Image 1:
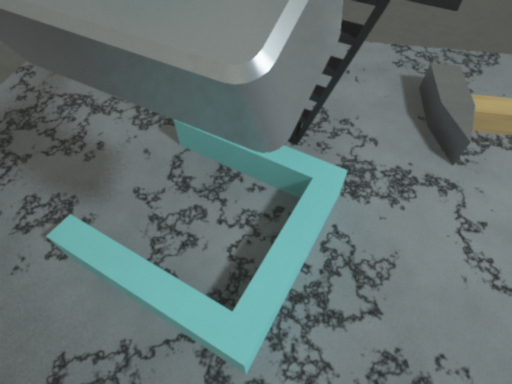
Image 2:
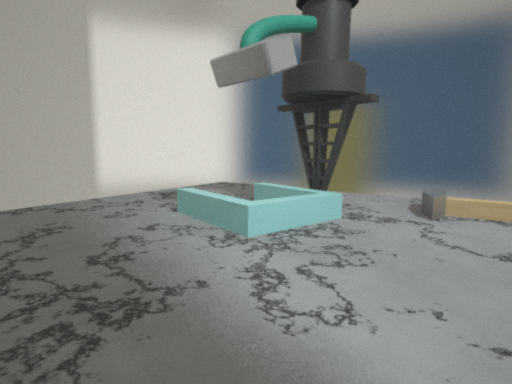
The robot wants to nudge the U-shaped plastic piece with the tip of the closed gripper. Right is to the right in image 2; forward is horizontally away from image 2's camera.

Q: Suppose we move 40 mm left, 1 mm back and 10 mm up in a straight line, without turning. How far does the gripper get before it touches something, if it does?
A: About 18 mm
